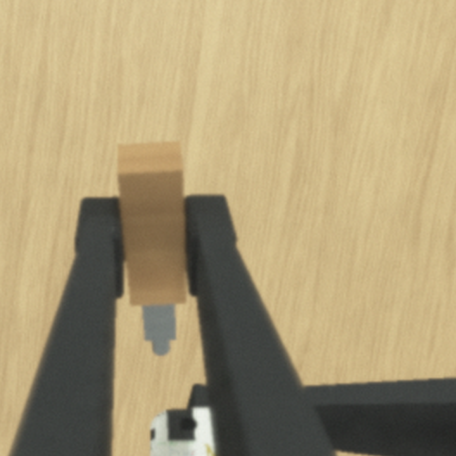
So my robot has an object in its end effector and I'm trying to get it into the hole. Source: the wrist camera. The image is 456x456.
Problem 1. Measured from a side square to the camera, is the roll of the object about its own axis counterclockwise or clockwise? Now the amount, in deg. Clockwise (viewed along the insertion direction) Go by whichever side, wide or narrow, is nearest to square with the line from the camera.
1° clockwise
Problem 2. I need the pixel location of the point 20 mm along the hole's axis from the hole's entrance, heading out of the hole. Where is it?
(190, 378)
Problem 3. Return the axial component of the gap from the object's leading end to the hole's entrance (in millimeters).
24.7
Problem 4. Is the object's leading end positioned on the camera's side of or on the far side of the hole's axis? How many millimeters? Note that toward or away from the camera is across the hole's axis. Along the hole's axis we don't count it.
4.5 mm to the far side
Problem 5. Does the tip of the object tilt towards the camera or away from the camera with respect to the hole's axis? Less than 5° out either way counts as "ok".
ok
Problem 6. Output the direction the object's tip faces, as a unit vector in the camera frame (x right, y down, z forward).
[0.05, 0.78, 0.63]
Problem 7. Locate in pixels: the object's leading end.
(161, 351)
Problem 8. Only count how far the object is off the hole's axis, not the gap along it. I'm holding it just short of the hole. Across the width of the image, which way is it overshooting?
To the left.
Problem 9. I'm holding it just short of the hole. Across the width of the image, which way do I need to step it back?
To the right.
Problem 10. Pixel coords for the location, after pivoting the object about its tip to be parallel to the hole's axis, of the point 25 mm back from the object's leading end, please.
(161, 282)
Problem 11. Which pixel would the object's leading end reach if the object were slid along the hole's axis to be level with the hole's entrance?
(161, 409)
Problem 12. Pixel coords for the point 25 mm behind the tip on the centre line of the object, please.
(157, 282)
